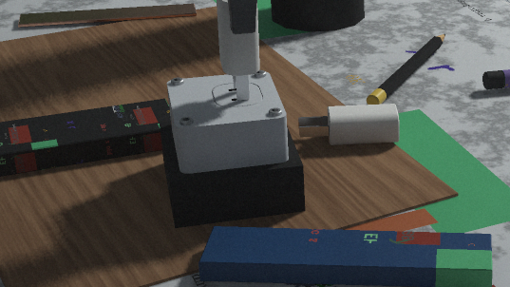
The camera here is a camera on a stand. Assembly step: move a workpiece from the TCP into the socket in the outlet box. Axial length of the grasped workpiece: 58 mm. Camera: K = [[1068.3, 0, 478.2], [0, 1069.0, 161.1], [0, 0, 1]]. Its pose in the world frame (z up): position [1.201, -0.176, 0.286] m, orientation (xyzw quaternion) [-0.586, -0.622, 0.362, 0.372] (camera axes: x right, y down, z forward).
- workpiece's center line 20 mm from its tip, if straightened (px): [238, 58]
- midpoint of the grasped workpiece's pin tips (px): [241, 93]
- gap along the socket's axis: 0.9 mm
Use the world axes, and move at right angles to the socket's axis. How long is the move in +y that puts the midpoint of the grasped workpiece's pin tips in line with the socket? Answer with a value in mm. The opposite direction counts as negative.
-2.5
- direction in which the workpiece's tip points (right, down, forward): [-0.08, 0.83, 0.55]
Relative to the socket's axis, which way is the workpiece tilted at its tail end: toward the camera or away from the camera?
toward
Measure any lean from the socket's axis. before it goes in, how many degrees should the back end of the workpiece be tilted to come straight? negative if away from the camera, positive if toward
-6°
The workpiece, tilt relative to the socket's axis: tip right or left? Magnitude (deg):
1° left
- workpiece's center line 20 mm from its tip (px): [239, 60]
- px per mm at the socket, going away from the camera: 0.8
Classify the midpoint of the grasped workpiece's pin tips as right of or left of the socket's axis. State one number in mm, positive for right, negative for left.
2.1
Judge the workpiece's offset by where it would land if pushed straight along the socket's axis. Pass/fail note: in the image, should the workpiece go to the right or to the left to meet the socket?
To the left
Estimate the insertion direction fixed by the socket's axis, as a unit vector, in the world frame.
[0.00, 0.00, -1.00]
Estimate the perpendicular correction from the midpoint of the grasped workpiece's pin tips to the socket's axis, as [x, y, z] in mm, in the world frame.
[-1.0, -2.5, 0.0]
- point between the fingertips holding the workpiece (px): [238, 19]
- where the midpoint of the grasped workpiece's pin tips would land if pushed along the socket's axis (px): [241, 95]
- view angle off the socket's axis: 66°
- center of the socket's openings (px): [237, 94]
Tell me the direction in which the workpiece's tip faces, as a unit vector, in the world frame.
[-0.10, -0.05, -0.99]
